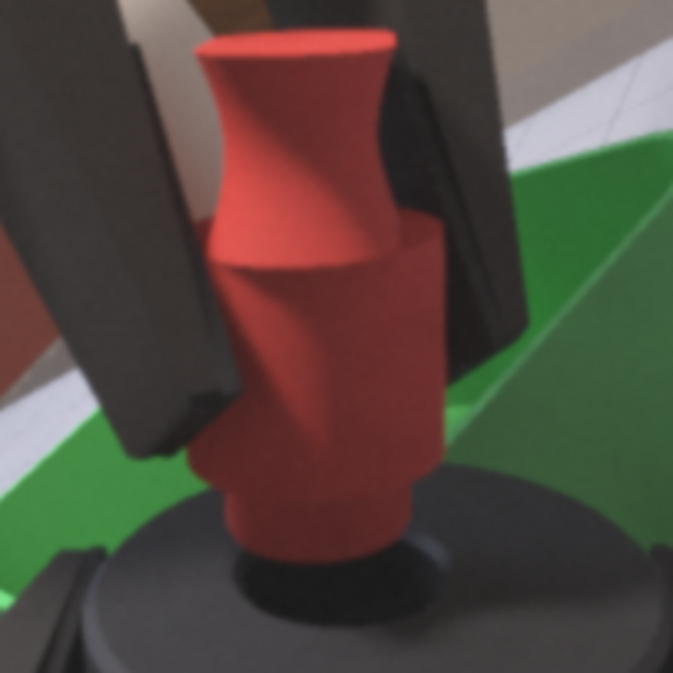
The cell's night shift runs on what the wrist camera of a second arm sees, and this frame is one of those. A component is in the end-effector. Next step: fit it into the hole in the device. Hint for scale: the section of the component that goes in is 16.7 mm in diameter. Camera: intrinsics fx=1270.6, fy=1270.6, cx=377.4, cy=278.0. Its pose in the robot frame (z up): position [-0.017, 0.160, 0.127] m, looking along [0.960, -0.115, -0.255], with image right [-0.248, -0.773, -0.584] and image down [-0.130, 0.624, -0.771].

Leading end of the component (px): [319, 521]
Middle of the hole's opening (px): [343, 568]
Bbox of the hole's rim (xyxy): [243, 522, 442, 621]
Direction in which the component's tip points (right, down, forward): [0.03, 0.97, 0.25]
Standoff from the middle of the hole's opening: 4.2 mm
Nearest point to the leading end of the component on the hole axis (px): [342, 526]
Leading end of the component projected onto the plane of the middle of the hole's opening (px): [320, 562]

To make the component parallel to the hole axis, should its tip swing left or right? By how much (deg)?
Left, 1.4 deg

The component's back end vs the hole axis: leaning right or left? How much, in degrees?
Left, 1.4 deg

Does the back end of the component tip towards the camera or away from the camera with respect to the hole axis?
Away

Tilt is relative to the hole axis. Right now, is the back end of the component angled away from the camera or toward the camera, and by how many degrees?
Away from the camera, 1.6 degrees

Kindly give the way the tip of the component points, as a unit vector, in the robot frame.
[0.11, 0.55, -0.83]

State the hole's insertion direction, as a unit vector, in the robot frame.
[0.14, 0.56, -0.81]

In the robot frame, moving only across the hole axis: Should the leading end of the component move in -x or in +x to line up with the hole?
-x
